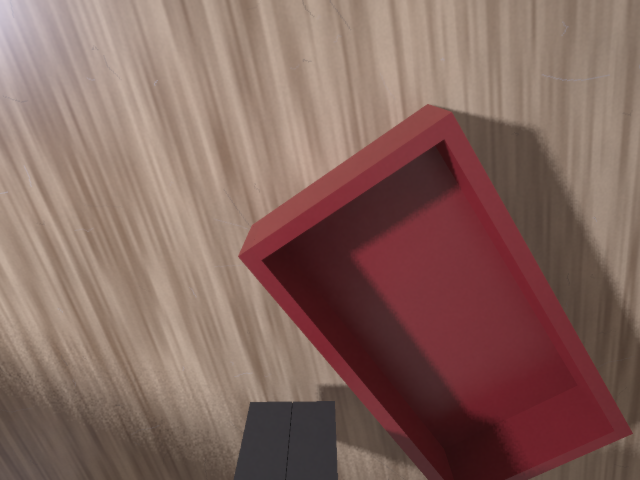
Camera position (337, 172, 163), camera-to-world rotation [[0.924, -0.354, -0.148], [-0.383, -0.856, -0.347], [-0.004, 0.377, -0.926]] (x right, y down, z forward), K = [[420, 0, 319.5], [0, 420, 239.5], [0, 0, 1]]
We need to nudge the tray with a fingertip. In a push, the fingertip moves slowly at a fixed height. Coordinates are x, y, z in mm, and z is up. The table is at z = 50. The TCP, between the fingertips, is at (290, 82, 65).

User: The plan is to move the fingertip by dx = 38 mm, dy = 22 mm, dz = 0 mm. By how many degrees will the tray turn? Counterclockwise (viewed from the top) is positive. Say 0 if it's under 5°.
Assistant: -27
